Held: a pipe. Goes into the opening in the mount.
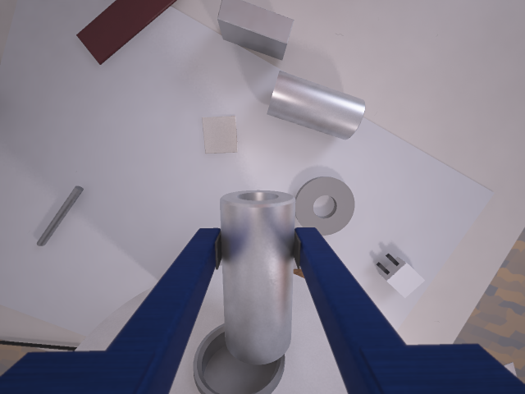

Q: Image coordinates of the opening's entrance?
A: (239, 352)
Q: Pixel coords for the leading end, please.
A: (258, 333)
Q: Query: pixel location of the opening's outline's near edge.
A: (239, 392)
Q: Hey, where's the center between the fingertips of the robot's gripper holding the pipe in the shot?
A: (257, 238)
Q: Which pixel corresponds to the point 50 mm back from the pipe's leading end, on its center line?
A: (257, 234)
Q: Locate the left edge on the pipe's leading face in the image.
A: (225, 336)
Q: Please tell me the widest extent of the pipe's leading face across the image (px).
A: 66 px
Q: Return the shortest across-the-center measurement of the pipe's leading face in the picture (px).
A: 54 px
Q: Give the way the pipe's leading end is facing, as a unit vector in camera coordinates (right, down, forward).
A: [0.00, 0.98, 0.20]
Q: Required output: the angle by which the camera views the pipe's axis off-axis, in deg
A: 46 degrees
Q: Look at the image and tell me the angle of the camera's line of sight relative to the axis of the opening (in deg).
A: 43 degrees
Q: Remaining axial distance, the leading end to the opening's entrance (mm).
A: 4 mm
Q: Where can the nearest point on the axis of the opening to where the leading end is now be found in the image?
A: (239, 345)
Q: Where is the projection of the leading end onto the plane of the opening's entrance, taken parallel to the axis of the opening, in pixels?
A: (258, 340)
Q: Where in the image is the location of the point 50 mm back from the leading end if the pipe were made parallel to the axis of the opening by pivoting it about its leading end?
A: (255, 234)
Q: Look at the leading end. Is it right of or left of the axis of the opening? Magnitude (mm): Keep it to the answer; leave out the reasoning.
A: right, 9 mm
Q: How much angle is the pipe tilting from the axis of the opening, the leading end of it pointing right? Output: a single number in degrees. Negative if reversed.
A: -1
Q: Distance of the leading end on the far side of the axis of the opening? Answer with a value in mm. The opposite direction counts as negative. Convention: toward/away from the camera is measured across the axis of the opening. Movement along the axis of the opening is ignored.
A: 6
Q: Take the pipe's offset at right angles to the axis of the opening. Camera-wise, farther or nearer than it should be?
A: Farther
